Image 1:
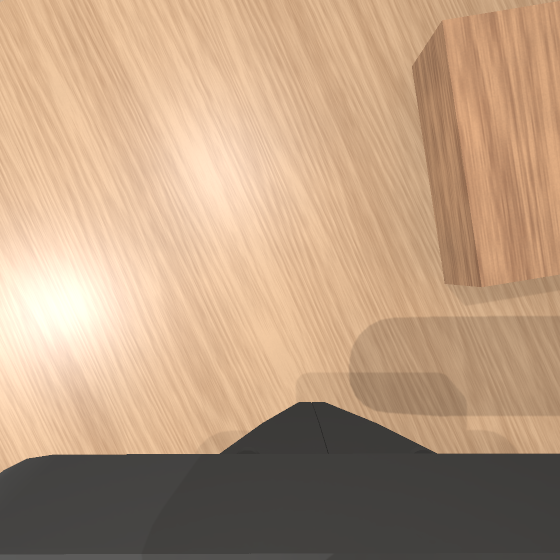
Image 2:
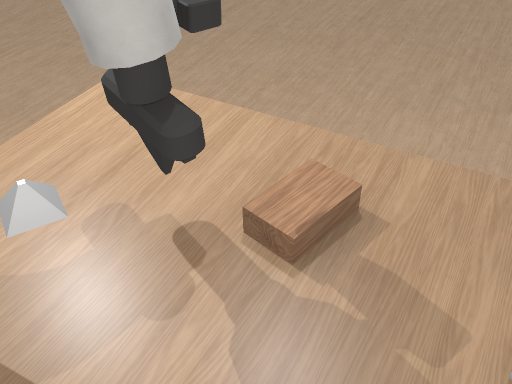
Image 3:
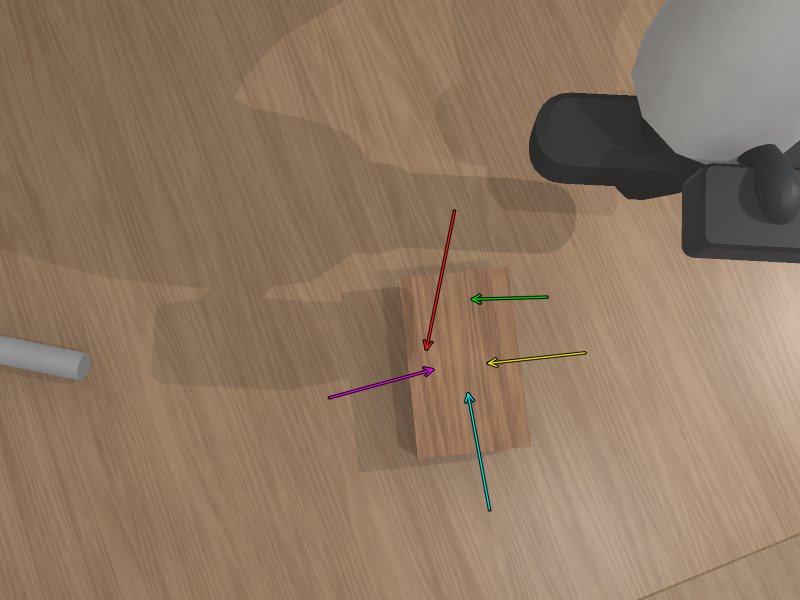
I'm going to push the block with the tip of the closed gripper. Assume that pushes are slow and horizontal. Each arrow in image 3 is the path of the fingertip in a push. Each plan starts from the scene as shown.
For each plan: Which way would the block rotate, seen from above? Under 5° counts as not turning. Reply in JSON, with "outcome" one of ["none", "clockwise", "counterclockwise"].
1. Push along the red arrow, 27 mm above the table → {"outcome": "counterclockwise"}
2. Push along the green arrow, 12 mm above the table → {"outcome": "counterclockwise"}
